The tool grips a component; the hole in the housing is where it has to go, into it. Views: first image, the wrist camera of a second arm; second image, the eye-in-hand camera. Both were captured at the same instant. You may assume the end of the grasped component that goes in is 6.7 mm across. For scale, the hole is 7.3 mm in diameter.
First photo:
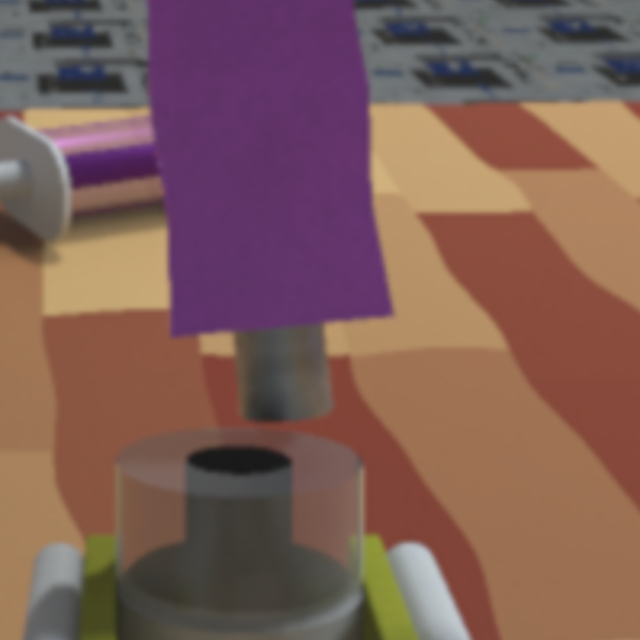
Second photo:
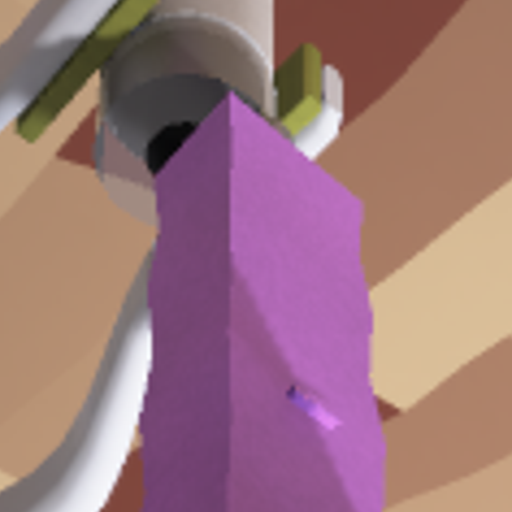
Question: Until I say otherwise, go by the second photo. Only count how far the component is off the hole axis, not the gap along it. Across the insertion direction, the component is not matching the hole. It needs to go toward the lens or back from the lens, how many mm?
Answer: Back from the lens, 2 mm.

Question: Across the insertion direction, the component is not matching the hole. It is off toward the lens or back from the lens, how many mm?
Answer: Toward the lens, 2 mm.

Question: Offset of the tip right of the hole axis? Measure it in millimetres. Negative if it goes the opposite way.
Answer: 7

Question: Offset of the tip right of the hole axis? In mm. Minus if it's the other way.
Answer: 7

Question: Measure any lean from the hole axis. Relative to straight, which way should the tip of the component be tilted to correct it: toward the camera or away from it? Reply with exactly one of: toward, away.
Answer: toward

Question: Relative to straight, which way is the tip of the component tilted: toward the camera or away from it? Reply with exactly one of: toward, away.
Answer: away

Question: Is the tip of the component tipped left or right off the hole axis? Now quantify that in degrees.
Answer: 0.0°
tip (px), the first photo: [287, 414]
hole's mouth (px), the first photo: [238, 459]
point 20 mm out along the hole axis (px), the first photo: [238, 168]
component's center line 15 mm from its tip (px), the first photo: [265, 205]
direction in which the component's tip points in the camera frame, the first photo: [0.09, 0.99, -0.13]
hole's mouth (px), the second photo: [184, 156]
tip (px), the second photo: [257, 149]
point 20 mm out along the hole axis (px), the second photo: [179, 314]
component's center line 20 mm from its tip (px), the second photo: [260, 281]
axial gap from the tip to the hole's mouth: 2 mm
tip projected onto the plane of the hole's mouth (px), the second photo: [257, 137]
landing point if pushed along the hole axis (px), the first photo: [287, 436]

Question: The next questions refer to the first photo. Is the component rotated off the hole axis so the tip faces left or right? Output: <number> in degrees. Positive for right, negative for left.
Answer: 5.7

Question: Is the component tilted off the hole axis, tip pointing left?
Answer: no

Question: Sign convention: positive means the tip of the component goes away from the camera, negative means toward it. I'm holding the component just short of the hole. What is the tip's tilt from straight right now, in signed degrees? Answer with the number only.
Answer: -5.8

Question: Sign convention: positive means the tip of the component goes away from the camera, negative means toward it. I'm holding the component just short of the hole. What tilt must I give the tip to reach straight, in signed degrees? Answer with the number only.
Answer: 5.8
